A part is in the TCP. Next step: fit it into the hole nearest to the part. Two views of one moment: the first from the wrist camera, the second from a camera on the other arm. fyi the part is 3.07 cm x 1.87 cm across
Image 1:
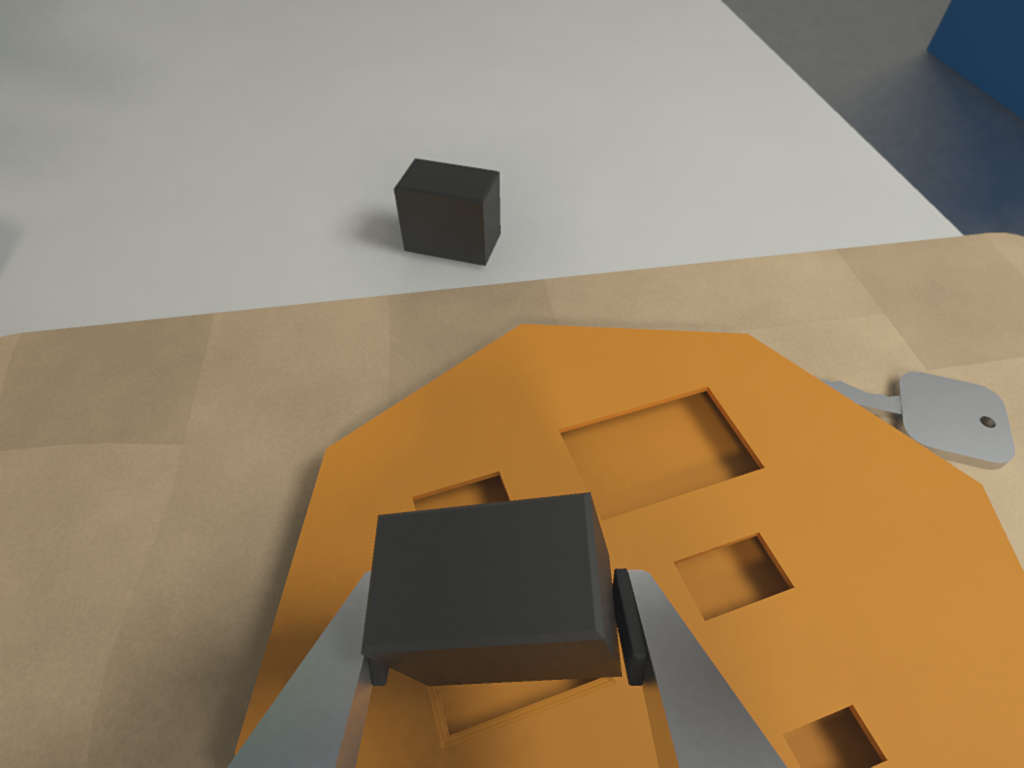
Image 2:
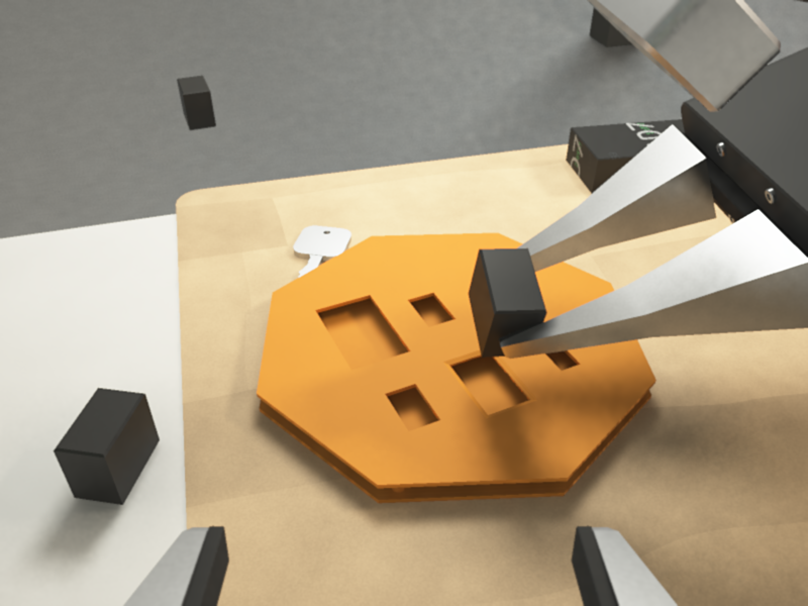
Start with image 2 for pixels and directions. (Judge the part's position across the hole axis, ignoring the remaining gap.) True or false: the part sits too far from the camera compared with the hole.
True
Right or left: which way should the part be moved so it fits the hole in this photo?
left
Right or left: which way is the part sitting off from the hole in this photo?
right
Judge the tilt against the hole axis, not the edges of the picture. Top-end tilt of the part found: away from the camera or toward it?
The top end is tilted 12° toward the camera.
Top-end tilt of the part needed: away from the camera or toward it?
The top end needs tilting 12° away from the camera.
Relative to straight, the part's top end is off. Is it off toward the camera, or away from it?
toward
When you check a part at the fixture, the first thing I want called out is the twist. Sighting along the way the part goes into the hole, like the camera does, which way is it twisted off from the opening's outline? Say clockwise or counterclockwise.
clockwise
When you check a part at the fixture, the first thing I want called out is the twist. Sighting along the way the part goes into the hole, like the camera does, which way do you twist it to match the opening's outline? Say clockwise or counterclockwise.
counterclockwise
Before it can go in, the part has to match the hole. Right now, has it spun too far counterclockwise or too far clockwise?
clockwise
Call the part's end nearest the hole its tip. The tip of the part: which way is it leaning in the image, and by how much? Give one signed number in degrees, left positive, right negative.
7°
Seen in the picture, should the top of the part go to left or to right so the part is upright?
left
